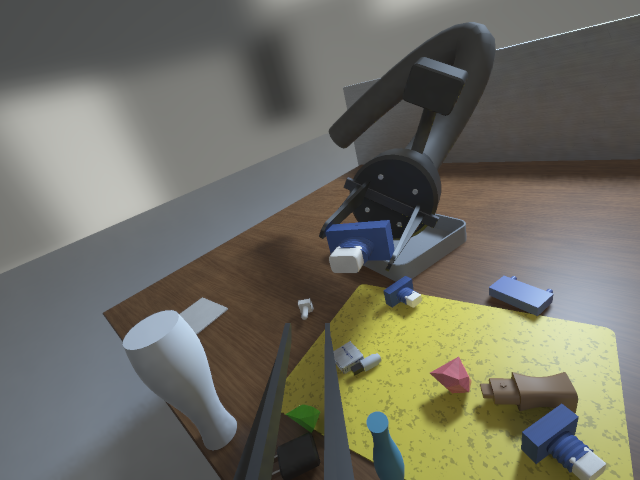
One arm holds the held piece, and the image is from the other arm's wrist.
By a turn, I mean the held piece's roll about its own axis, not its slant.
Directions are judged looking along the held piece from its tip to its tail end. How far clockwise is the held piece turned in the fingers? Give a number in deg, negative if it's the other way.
-32
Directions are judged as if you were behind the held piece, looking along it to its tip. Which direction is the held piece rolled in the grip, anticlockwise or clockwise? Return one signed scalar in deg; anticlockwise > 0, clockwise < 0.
-32
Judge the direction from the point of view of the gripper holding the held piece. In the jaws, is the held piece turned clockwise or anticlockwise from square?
Clockwise
